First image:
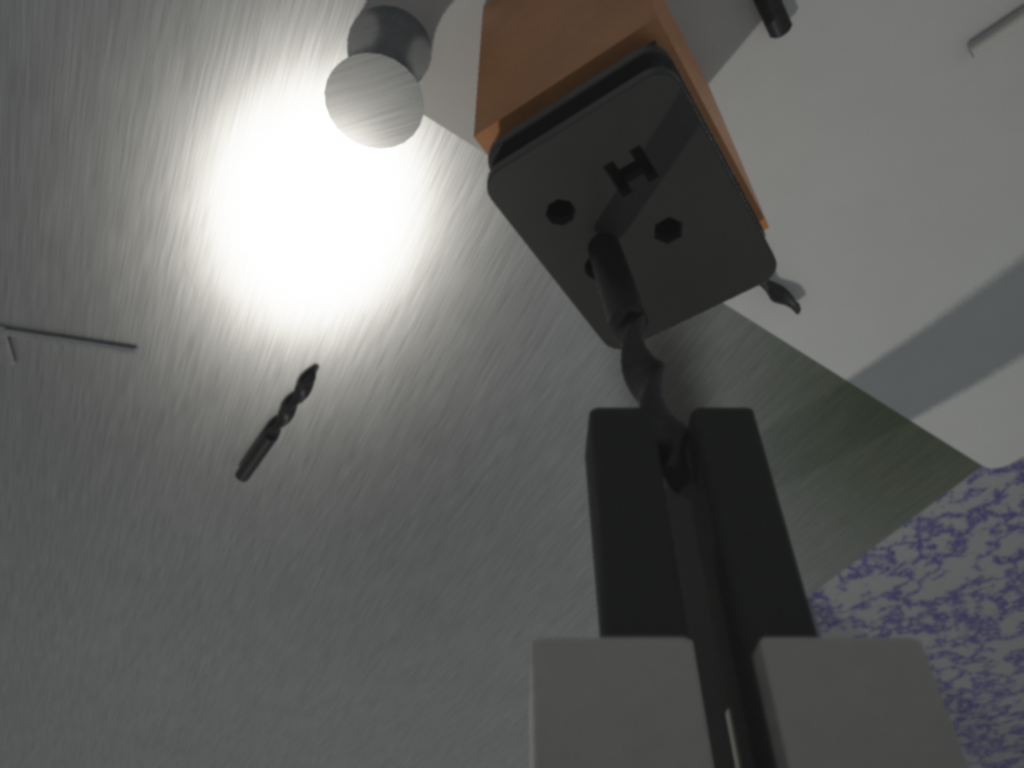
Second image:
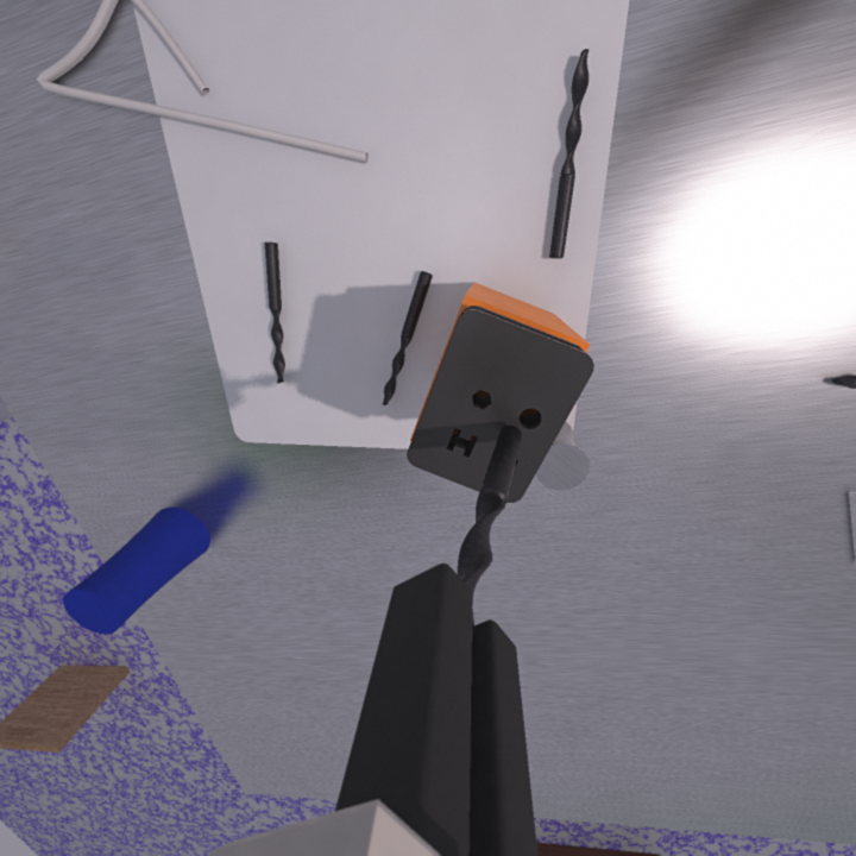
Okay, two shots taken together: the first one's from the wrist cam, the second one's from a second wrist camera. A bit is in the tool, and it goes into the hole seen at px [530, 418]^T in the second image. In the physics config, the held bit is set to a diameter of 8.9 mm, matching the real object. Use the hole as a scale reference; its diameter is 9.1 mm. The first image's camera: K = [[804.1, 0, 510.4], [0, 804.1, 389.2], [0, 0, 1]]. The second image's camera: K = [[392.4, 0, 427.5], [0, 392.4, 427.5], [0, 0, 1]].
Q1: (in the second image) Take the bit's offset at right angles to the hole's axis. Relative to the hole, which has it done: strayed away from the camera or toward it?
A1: away

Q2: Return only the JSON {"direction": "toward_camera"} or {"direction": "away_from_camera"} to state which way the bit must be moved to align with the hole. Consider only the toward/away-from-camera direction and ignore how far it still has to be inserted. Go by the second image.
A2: {"direction": "toward_camera"}

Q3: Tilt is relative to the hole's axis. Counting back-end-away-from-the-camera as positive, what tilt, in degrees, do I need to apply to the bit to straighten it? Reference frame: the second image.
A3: -2 degrees

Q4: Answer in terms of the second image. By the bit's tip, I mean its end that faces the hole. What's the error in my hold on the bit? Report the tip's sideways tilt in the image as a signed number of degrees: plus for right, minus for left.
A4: 11°

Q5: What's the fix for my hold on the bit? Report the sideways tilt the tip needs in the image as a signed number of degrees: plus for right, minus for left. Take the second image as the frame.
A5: -11°

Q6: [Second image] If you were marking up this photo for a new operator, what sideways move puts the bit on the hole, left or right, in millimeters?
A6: Right, 8.7 mm
